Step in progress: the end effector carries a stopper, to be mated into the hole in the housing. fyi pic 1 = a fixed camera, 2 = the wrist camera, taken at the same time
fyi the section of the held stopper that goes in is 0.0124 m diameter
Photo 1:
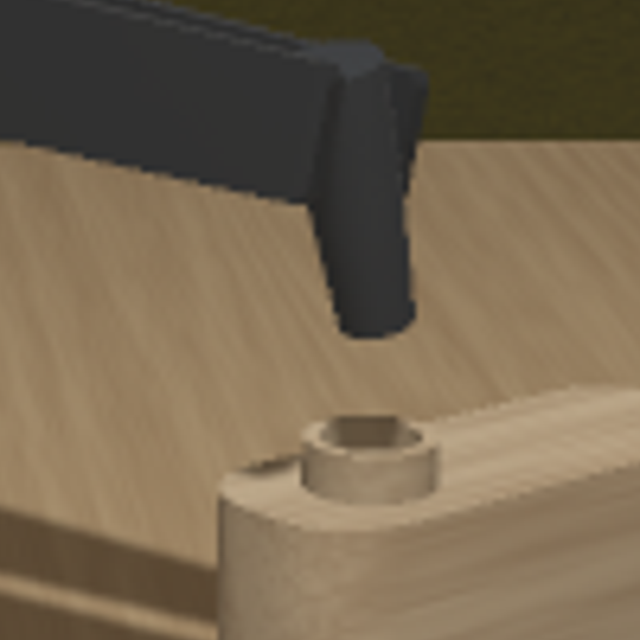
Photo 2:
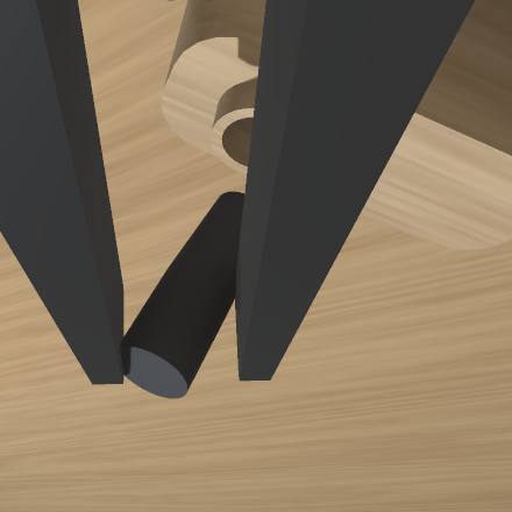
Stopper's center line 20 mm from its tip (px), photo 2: (193, 297)
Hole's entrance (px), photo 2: (257, 144)
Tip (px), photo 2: (242, 213)
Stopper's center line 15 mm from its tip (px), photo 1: (358, 215)
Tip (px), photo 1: (376, 321)
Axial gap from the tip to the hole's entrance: 15.3 mm
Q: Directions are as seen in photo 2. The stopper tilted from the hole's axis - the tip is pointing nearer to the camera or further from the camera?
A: Further
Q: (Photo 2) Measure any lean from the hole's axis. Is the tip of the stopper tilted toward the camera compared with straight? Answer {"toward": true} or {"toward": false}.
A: {"toward": false}
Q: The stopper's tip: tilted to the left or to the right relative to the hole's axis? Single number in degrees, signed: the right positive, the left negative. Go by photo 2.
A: 14.6
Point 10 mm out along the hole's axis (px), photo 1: (373, 361)
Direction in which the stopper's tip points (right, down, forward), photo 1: [0.13, 0.88, 0.45]
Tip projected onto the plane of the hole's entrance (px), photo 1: (373, 437)
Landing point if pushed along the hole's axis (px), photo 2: (256, 145)
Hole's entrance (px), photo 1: (371, 436)
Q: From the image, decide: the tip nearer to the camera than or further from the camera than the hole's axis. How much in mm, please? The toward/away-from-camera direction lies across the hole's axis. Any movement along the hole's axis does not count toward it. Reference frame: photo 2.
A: 0.4 mm further
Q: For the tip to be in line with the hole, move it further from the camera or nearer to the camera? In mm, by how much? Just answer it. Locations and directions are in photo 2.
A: 0.4 mm nearer
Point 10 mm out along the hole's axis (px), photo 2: (248, 188)
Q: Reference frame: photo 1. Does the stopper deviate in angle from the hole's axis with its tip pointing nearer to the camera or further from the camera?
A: Further
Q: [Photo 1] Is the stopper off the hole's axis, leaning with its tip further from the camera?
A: Yes
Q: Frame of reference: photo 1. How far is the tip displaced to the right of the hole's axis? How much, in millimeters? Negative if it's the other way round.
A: 0.2
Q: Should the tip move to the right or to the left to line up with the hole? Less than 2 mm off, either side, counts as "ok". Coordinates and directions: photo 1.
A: ok
